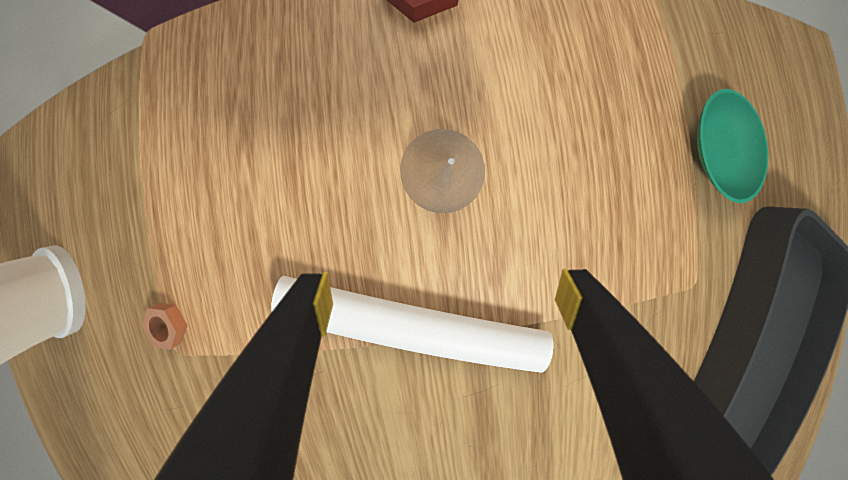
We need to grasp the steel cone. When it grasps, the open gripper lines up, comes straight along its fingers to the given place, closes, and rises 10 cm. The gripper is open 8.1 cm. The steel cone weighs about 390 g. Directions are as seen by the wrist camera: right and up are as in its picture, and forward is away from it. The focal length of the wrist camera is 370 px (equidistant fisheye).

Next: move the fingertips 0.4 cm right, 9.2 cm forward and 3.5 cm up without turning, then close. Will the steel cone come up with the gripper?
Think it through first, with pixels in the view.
Open fingertips: (376, 209) and (511, 209)
Their height above the table: 2.1 cm
Way in: clear.
Between the pads: nothing. They close 0.1 cm short of it.
Answer: No.

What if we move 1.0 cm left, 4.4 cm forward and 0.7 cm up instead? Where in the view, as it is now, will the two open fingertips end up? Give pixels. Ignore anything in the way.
(333, 261) and (506, 259)

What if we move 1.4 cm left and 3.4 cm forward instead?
(319, 277) and (501, 275)
